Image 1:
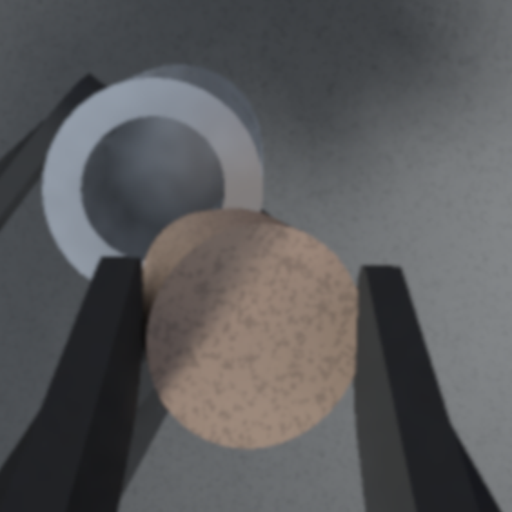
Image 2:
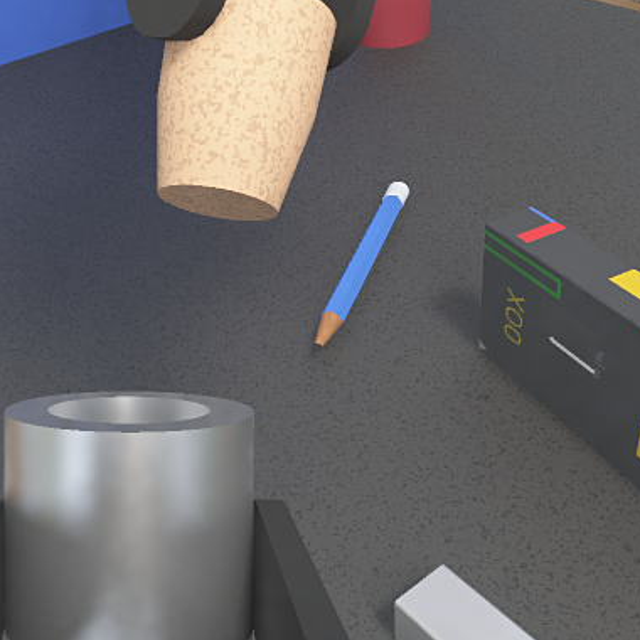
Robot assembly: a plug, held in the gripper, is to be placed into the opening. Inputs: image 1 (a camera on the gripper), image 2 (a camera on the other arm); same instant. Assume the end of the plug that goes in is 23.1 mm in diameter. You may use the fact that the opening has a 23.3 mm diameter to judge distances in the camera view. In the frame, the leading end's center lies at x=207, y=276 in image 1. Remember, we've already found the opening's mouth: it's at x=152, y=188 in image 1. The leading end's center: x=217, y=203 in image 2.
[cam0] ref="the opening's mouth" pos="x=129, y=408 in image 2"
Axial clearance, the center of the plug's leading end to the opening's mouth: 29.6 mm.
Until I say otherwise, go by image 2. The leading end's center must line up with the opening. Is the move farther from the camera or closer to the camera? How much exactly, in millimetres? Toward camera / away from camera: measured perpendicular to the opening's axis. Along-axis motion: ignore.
closer, 1 mm
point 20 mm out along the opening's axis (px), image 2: x=129, y=270
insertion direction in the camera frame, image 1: [-0.01, 0.02, 1.00]
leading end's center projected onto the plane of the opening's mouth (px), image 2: x=216, y=408

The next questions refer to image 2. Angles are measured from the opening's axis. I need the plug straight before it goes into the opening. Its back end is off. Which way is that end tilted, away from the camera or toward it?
Away from the camera.

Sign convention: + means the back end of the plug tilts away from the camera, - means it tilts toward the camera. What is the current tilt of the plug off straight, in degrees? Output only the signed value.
+9.0
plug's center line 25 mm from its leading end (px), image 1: x=250, y=326
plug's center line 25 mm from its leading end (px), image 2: x=247, y=41

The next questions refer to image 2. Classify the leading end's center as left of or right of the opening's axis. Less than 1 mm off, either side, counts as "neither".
right

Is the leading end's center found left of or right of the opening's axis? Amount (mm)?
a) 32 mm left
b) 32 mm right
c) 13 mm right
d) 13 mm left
c
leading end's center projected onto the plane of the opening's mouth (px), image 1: x=215, y=234
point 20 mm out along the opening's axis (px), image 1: x=139, y=208
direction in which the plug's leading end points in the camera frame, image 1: [-0.25, 0.01, 0.97]

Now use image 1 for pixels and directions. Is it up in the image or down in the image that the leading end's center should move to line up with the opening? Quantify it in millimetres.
up, 7 mm
